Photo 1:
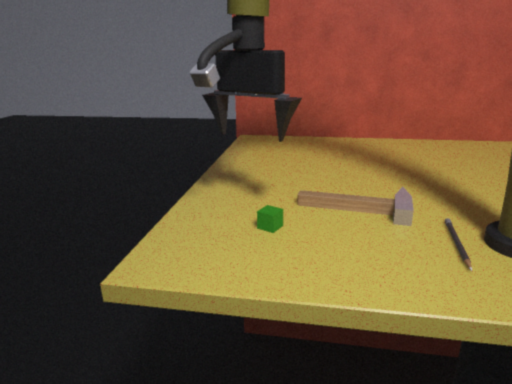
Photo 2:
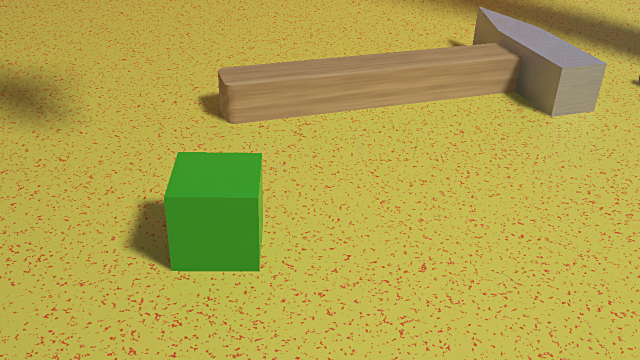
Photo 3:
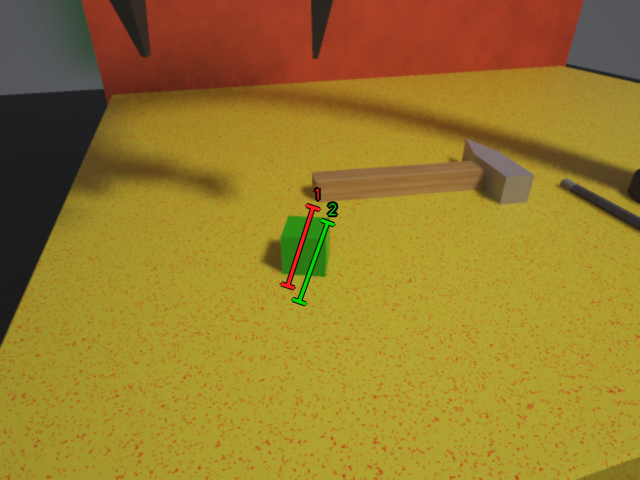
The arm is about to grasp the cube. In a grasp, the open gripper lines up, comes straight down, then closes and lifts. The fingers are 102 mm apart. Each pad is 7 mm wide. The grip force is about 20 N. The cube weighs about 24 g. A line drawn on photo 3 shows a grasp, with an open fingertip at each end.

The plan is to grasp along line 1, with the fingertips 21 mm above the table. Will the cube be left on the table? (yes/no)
no
